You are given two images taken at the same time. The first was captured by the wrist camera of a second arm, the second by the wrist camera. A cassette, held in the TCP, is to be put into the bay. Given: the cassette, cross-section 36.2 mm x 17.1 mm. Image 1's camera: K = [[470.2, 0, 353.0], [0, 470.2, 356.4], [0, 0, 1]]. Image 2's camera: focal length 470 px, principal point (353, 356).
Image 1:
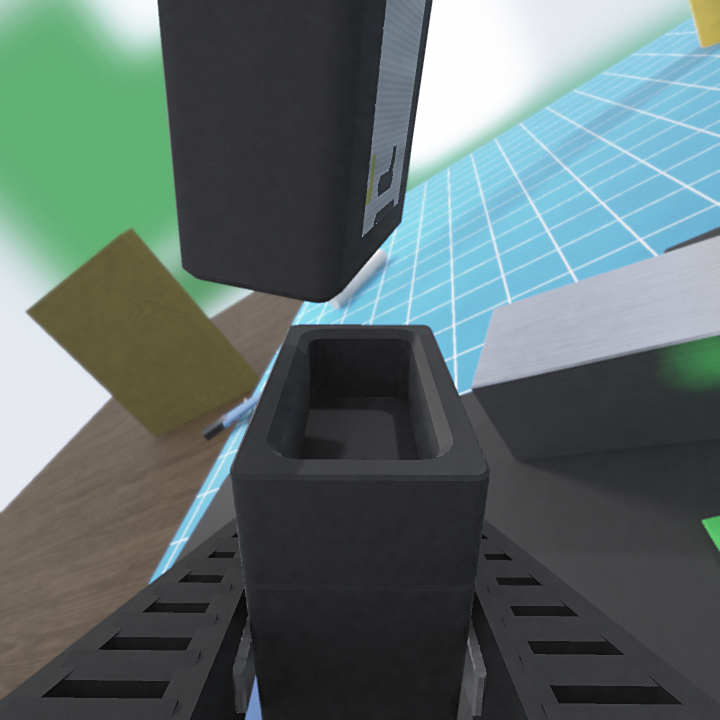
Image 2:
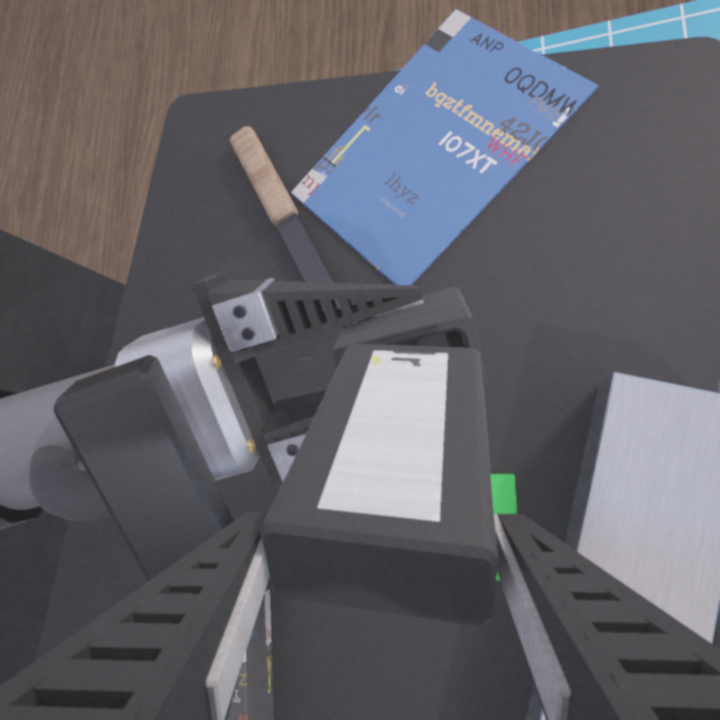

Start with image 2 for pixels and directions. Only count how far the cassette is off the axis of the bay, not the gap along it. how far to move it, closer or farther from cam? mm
farther, 6 mm
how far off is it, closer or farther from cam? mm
closer, 6 mm
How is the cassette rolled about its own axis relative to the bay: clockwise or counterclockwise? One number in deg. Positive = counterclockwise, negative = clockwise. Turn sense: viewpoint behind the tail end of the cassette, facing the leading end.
-15
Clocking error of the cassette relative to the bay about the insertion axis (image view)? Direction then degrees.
CW 15 deg
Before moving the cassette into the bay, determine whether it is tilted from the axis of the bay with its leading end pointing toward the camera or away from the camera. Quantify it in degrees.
Toward, 7°
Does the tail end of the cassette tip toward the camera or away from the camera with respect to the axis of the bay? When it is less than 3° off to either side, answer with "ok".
Away
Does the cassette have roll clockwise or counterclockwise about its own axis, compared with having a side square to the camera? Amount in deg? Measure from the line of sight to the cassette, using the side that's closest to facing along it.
Counterclockwise, 9°
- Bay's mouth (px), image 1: (359, 376)
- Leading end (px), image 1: (313, 246)
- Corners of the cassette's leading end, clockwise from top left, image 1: (187, 277), (306, 211), (395, 225), (326, 305)
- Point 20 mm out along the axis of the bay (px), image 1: (359, 229)
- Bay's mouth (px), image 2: (409, 369)
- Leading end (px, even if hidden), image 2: (411, 371)
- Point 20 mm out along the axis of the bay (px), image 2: (409, 396)
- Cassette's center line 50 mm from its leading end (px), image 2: (388, 500)
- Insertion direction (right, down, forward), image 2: [0.11, -0.34, 0.94]
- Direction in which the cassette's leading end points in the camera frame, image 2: [0.20, -0.45, 0.87]
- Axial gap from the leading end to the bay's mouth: 18 mm
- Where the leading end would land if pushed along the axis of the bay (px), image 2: (411, 351)
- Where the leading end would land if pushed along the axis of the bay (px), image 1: (318, 369)
